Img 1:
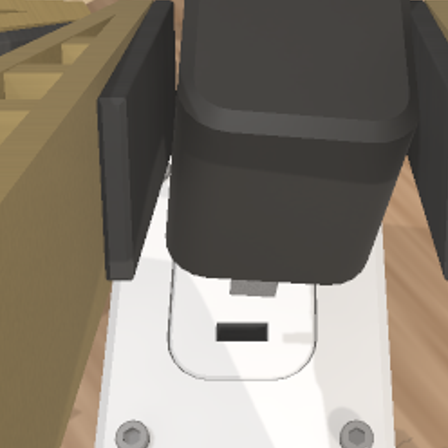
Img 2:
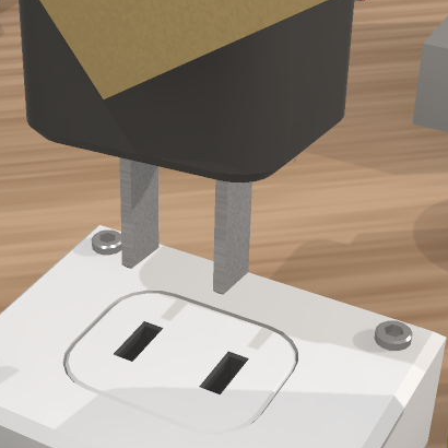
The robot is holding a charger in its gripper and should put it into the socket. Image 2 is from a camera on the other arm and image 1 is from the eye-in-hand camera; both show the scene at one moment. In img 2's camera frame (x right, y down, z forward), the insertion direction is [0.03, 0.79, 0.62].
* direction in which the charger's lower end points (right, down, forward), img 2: [0.01, 0.86, 0.50]
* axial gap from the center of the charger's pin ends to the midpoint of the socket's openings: 12.3 mm
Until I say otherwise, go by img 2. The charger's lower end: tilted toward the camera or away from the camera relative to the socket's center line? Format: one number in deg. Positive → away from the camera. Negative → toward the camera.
-8
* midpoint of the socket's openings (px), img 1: (243, 292)
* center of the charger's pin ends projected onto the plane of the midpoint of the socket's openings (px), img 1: (255, 291)
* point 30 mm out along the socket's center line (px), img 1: (235, 190)
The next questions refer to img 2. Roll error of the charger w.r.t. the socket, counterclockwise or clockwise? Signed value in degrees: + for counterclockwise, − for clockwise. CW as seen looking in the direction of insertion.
0
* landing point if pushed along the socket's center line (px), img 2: (185, 347)
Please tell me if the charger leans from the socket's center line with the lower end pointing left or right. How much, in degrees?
left, 1 degree
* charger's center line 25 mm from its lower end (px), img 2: (186, 72)
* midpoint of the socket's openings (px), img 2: (180, 356)
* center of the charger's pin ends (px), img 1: (252, 252)
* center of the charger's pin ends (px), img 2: (184, 271)
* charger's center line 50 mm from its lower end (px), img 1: (300, 15)
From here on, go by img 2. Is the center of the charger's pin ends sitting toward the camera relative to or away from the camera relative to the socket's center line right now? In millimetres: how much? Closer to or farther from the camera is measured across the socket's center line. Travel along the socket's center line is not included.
away, 1.7 mm
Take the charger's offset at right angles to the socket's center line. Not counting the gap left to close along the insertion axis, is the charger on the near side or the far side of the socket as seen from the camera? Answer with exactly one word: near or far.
far
